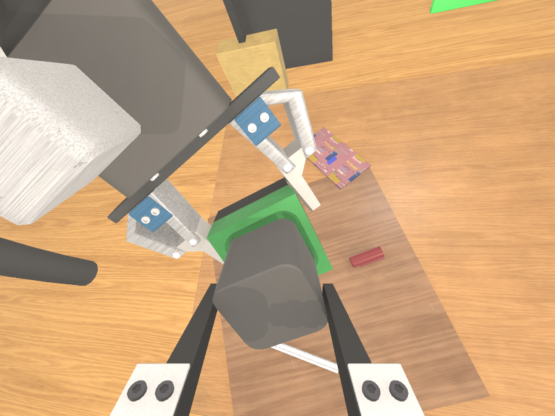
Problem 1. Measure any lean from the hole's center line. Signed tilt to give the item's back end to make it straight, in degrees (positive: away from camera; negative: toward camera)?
-3°
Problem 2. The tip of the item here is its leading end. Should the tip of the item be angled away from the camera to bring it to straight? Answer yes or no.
yes
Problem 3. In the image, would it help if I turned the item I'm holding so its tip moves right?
No
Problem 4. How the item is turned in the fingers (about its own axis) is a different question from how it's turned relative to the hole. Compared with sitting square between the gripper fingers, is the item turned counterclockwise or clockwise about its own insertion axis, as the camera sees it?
Counterclockwise
